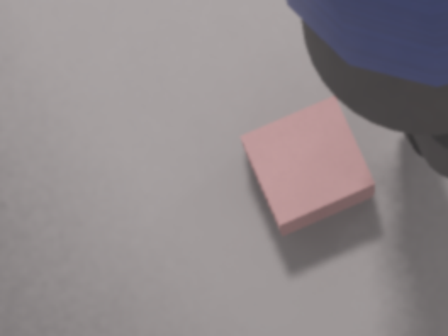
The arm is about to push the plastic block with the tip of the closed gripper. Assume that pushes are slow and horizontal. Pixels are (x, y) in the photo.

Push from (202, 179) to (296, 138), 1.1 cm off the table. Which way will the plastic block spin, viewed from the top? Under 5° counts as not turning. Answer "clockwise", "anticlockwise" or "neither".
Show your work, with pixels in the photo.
In the photo, it goes mostly right.
The center of mass is at (308, 166).
The push's line passes above the center of mass.
Pushing right, above the center of mass, turns it clockwise.
Answer: clockwise
